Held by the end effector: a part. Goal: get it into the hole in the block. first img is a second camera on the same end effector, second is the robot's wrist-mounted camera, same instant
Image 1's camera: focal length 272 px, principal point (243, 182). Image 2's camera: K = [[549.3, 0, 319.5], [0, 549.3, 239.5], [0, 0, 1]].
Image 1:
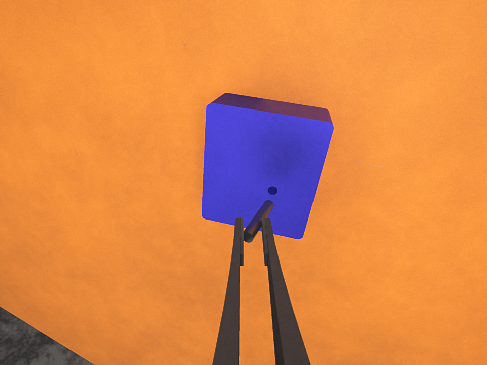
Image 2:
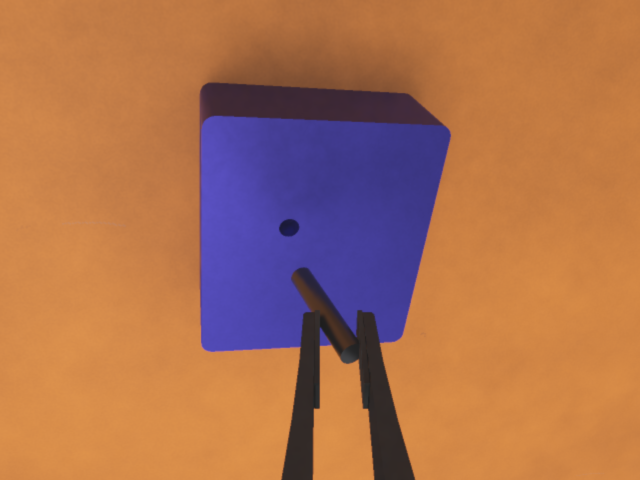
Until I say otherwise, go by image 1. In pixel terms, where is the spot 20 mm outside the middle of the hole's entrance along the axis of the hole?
(268, 210)

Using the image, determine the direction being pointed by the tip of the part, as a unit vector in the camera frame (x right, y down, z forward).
[0.39, -0.41, 0.82]

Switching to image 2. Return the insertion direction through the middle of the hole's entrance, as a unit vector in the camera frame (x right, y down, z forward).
[-0.20, -0.52, 0.83]

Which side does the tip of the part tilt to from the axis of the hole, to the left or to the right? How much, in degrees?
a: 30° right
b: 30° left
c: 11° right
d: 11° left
d

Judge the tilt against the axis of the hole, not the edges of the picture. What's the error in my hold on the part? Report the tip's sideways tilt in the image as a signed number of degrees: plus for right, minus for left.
-11°

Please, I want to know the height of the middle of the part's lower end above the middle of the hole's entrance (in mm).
19.2 mm

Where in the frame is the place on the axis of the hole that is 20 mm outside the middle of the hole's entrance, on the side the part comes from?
(301, 269)

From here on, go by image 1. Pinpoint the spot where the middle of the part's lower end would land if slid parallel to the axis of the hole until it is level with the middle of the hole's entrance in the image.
(272, 186)

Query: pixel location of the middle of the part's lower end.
(268, 204)

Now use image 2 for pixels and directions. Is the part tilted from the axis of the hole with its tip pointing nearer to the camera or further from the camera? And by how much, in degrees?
nearer, 4°

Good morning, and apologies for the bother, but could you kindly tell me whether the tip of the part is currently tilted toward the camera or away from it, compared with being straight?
Toward

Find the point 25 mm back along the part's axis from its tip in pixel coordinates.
(344, 342)

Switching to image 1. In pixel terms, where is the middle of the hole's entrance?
(272, 190)

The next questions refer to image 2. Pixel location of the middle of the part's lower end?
(301, 276)

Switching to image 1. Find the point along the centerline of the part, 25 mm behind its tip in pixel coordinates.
(250, 232)

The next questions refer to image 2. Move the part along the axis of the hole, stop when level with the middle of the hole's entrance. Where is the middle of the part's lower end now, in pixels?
(289, 236)

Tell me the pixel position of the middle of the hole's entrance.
(289, 227)

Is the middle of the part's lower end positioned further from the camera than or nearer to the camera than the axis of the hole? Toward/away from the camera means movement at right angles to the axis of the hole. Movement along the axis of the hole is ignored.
further
